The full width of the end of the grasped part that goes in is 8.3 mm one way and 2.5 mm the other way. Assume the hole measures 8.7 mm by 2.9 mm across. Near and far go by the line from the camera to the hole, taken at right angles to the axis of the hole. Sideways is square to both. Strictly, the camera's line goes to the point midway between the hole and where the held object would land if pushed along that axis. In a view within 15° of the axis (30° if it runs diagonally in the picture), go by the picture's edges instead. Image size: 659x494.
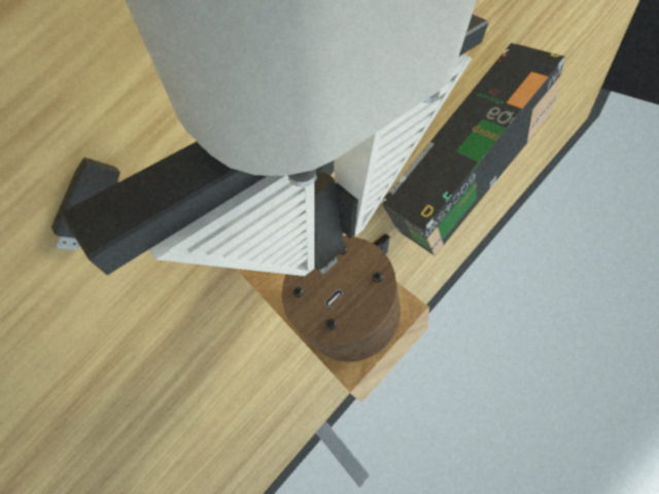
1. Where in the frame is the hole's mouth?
[333, 298]

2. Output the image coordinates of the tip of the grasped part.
[328, 266]

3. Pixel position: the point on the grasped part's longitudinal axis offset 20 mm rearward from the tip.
[322, 231]

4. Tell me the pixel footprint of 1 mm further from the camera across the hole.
2.1

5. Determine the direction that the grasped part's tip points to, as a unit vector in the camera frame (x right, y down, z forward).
[0.11, 0.62, 0.78]

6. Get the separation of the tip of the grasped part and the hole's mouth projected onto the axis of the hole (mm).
21.1 mm

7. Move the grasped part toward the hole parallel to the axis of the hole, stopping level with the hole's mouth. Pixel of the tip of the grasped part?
[339, 288]

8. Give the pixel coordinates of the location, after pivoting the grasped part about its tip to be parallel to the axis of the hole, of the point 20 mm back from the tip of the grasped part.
[314, 238]

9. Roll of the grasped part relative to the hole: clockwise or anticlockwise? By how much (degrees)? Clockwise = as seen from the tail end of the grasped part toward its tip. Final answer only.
anticlockwise, 4 degrees

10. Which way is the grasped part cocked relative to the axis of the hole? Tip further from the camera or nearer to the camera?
nearer

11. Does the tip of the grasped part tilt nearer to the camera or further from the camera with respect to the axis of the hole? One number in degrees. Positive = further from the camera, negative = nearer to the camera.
-4

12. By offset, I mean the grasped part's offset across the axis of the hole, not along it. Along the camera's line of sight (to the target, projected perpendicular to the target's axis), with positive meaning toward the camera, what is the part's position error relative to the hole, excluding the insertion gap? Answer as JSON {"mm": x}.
{"mm": -2.6}

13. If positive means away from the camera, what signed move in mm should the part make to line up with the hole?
-2.6 mm

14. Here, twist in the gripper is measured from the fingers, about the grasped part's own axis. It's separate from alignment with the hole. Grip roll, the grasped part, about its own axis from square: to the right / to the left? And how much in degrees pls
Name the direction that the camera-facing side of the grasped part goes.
right, 4 degrees

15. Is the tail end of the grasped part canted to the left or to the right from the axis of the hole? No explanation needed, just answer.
right

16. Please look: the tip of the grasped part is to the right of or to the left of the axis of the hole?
right
